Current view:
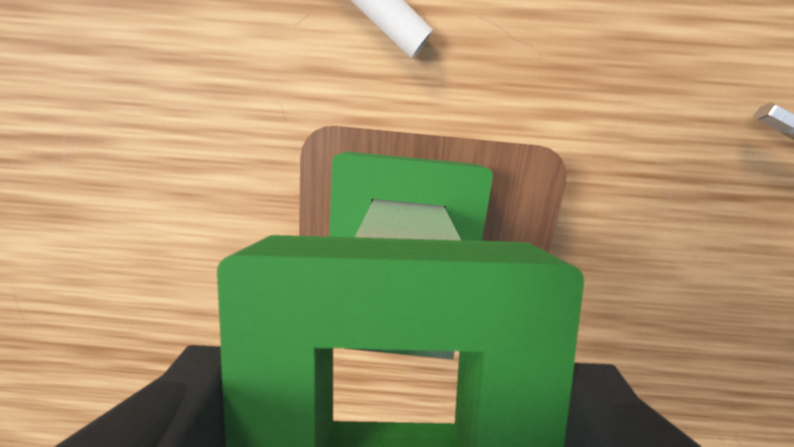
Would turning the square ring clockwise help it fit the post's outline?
Yes.
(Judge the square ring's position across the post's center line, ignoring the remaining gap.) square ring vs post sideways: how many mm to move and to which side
1 mm, right
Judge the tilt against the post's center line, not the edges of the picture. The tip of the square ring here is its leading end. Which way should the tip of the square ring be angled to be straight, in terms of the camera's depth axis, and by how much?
Toward the camera, 7°
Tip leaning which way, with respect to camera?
Away from the camera.
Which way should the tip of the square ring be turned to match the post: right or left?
Right
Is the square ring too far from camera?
Yes
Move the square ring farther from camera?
No
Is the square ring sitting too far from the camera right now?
Yes
